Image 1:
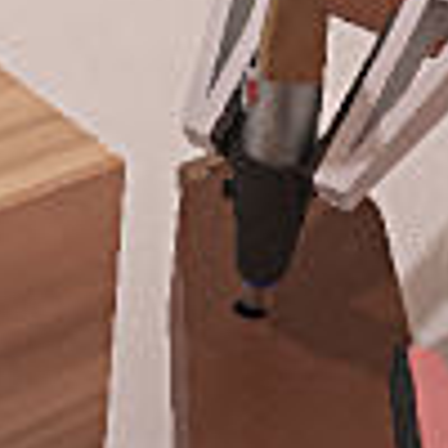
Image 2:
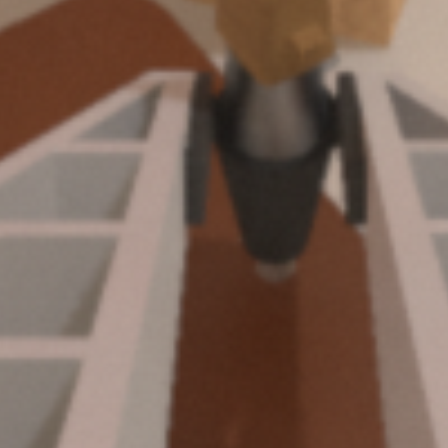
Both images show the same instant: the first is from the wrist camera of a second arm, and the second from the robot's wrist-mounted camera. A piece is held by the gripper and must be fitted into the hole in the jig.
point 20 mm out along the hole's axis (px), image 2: [274, 134]
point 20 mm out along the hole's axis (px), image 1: [268, 181]

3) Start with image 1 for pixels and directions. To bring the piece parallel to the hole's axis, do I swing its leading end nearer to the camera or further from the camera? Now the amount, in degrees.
0°
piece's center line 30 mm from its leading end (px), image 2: [274, 76]
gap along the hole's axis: 0.4 mm
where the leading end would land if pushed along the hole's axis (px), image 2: [275, 268]

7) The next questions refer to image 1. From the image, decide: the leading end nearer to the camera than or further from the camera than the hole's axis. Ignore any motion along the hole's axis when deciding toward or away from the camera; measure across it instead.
further

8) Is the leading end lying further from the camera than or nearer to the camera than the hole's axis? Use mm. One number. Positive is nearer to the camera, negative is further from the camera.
-1.5
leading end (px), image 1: [256, 300]

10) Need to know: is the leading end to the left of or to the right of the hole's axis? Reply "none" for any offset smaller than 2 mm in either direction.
none
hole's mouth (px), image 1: [250, 308]
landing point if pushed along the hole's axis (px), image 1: [256, 302]
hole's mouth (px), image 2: [274, 254]
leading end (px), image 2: [275, 266]
